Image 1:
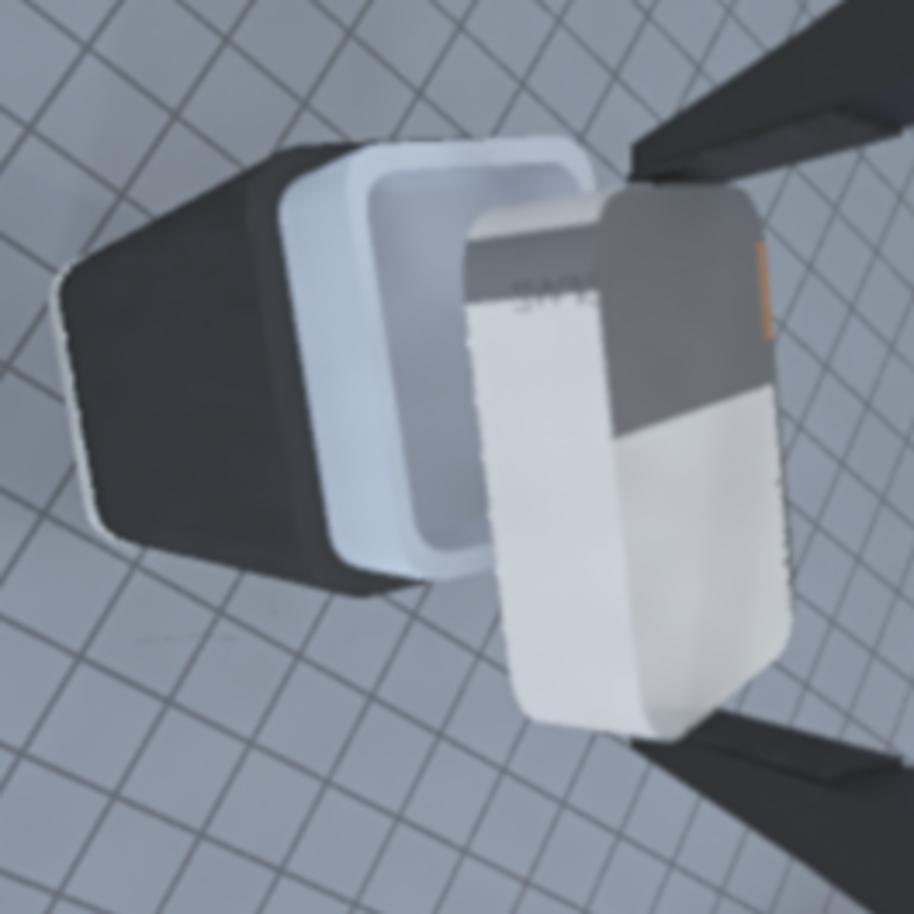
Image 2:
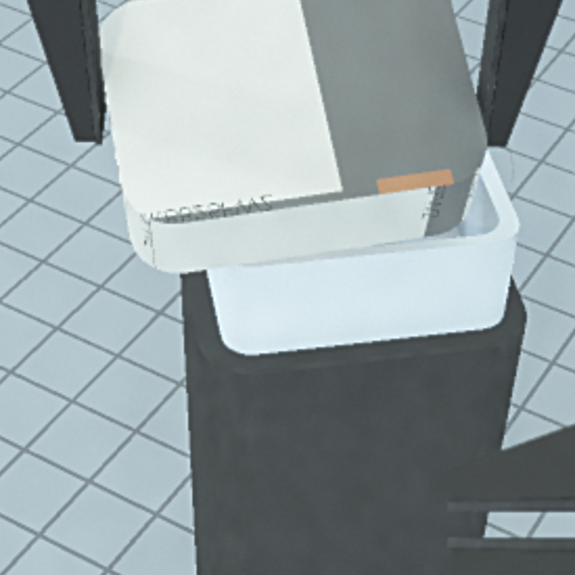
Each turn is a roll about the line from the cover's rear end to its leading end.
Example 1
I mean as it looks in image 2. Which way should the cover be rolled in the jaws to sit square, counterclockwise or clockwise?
clockwise
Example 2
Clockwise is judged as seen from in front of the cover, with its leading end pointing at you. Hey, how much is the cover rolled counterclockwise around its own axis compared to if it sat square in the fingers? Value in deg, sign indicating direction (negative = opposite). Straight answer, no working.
-10
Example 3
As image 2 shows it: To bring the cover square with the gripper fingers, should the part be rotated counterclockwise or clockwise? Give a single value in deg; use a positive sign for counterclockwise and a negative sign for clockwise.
-10
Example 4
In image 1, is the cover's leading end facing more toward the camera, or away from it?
away
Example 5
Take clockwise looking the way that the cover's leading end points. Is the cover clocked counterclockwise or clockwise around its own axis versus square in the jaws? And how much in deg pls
counterclockwise, 10 degrees
